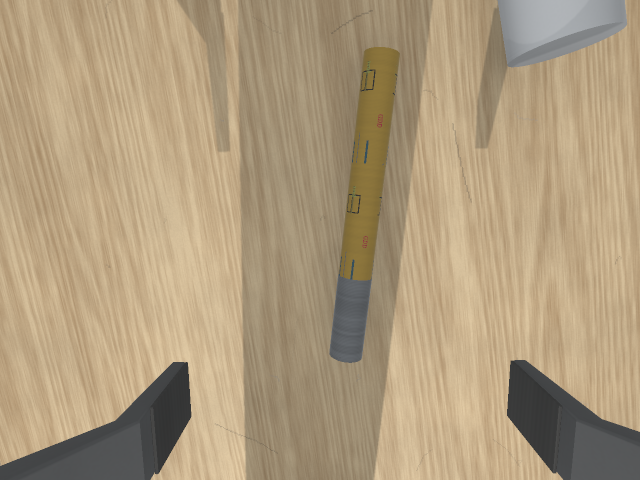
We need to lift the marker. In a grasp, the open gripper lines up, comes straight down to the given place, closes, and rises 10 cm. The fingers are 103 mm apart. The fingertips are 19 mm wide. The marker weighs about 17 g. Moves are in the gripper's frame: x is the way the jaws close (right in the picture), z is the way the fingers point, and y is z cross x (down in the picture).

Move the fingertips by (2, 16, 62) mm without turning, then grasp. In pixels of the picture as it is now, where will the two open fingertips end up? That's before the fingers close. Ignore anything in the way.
(241, 350) and (448, 349)

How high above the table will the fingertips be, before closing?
6 mm

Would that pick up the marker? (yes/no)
yes
